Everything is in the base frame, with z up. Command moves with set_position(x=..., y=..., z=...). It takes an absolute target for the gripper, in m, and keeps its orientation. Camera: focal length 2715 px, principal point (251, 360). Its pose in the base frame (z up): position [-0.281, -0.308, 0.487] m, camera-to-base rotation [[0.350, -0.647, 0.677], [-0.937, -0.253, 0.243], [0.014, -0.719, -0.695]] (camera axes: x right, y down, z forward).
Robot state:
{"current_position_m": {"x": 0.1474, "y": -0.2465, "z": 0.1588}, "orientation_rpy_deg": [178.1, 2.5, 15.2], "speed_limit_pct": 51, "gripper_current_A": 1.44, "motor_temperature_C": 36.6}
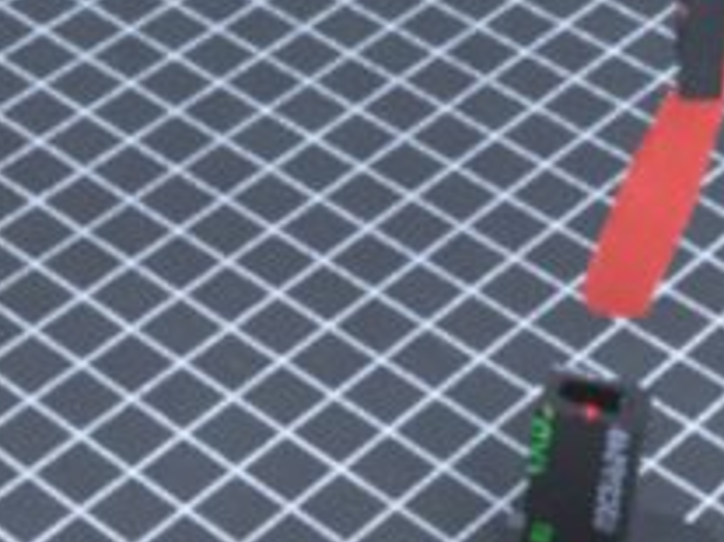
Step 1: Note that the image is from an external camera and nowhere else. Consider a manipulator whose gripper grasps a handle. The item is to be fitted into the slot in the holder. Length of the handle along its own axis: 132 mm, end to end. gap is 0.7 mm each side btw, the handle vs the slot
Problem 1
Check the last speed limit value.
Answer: 51%
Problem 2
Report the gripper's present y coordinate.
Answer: -0.2465 m
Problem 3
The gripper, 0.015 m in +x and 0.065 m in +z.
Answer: set_position(x=0.1624, y=-0.2465, z=0.2238)
